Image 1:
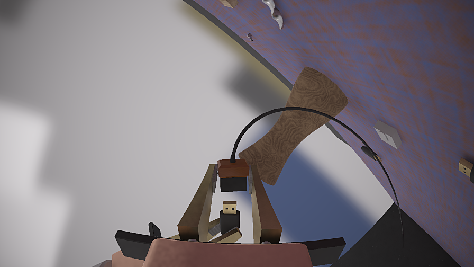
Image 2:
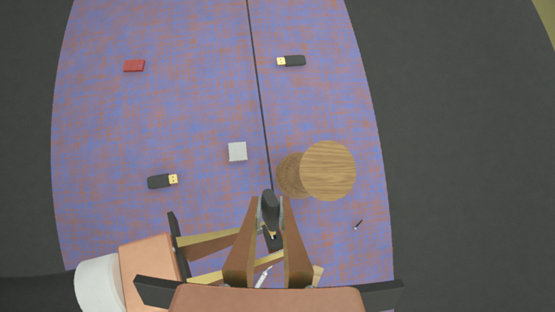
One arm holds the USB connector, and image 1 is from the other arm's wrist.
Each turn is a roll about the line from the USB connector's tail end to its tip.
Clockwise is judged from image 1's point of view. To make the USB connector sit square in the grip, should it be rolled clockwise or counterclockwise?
counterclockwise
